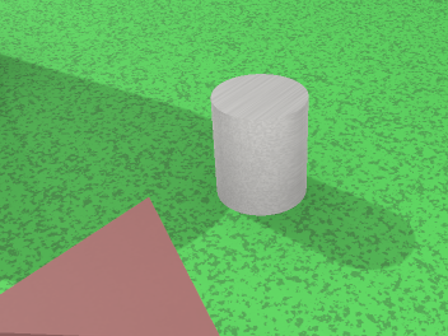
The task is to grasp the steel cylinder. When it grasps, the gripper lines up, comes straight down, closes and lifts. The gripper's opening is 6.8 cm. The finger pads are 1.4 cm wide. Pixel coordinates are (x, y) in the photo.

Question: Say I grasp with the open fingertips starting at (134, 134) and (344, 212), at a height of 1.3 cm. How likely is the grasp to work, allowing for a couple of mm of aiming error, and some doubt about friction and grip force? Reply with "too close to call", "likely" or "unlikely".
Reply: too close to call
